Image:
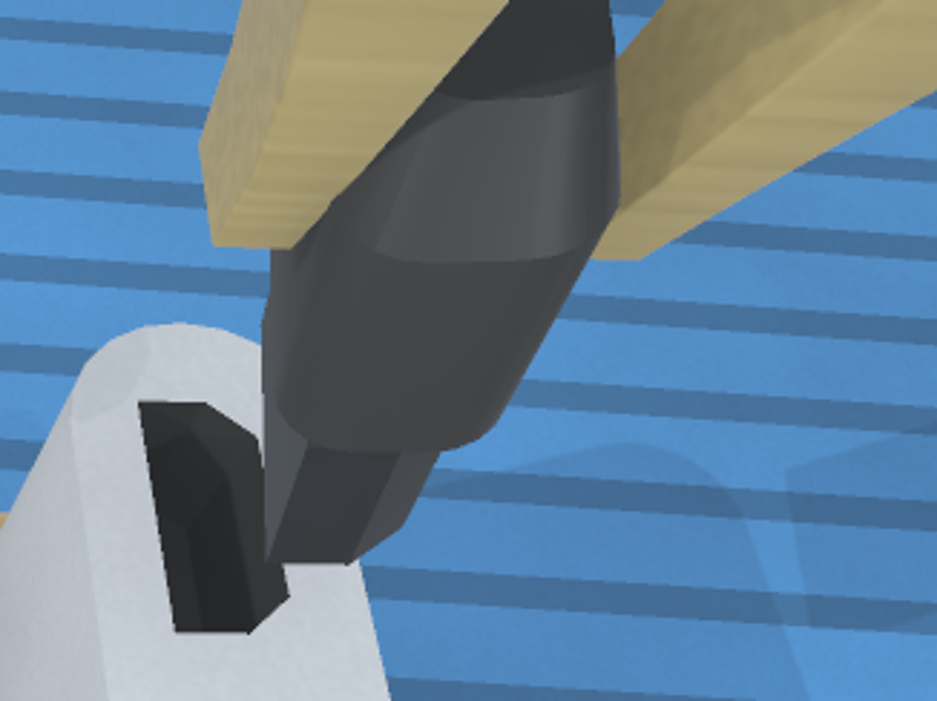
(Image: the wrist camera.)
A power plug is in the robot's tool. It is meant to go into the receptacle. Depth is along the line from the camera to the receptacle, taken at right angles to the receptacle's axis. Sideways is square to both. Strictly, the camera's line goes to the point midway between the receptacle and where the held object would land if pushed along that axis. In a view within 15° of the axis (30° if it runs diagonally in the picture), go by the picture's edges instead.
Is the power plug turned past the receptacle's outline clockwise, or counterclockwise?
clockwise
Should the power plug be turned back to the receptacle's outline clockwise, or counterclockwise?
counterclockwise
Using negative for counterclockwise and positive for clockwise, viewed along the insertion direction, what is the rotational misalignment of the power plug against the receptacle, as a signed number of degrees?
+8°
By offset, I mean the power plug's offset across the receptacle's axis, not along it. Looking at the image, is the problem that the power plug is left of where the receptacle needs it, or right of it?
It's right of it.
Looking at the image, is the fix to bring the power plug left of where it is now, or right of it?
The fix is to bring it left.
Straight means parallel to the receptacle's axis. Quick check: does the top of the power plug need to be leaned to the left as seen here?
No.
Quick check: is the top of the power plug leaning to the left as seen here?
Yes.
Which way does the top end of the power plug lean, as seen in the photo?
Left
